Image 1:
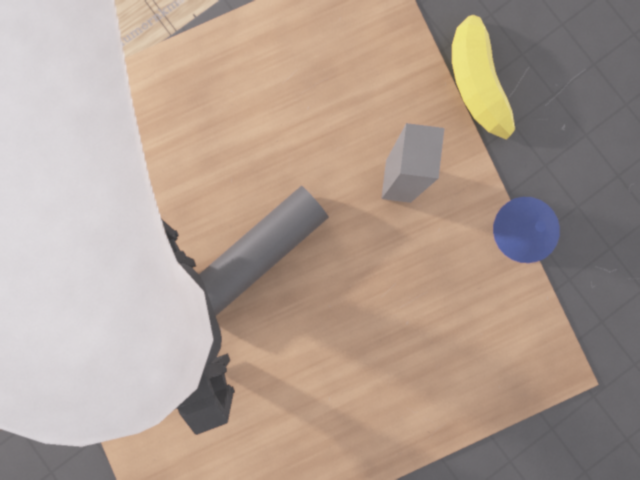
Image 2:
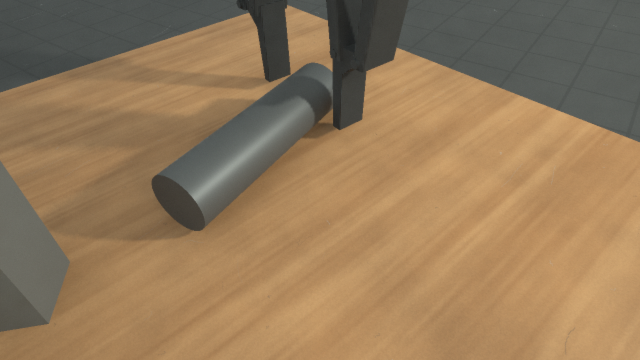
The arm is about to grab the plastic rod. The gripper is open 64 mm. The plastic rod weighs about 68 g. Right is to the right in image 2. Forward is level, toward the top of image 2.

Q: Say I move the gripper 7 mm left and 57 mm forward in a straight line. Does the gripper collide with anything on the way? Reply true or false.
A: true
